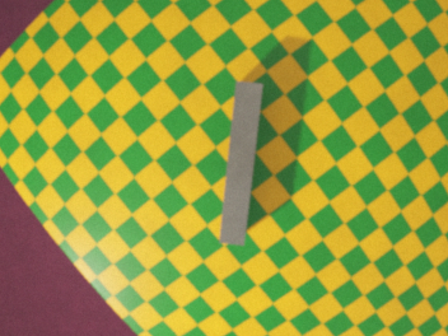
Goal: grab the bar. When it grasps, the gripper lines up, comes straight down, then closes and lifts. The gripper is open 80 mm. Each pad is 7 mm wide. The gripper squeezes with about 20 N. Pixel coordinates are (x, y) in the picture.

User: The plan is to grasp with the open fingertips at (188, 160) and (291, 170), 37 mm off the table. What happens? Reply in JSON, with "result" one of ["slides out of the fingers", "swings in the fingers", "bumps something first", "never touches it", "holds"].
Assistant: {"result": "never touches it"}
